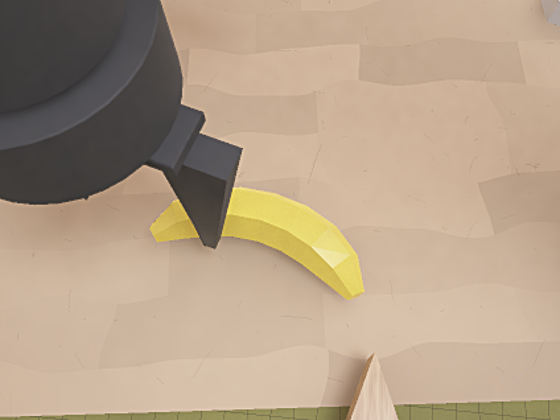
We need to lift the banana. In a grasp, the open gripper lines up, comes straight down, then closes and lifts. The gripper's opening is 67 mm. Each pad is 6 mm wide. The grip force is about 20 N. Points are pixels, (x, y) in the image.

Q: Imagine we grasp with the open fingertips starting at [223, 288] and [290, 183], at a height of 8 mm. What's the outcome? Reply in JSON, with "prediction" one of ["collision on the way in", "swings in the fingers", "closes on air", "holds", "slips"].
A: {"prediction": "holds"}
